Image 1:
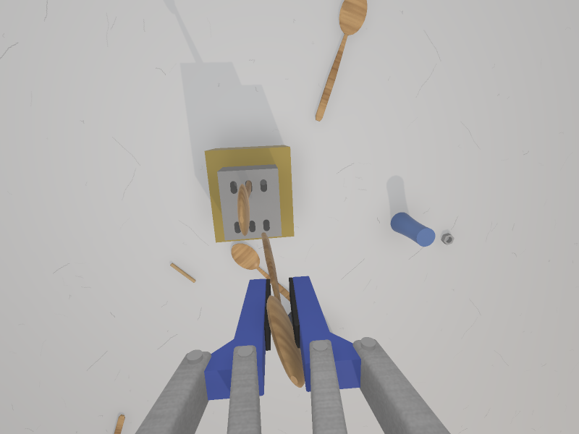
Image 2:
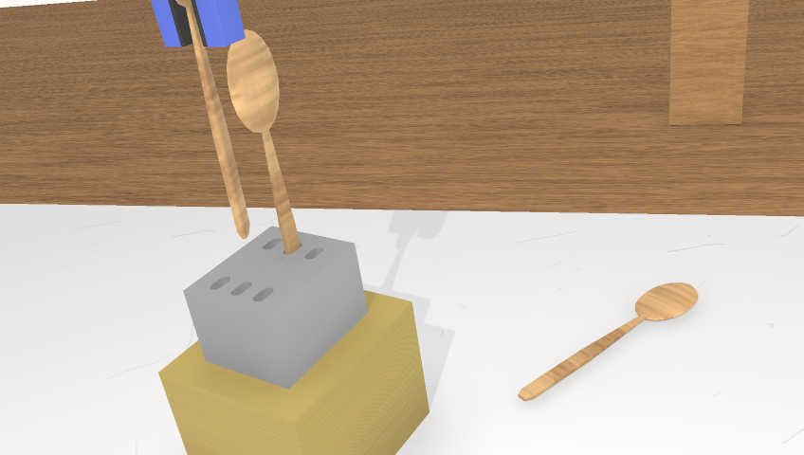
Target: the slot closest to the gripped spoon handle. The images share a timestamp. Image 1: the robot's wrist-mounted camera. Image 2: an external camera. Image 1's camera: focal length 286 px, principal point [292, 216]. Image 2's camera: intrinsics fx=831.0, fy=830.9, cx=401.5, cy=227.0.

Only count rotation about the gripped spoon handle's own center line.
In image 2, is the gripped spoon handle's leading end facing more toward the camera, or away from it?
away
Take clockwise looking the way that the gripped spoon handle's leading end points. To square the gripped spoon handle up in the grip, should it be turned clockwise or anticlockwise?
clockwise
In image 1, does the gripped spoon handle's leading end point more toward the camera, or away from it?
away
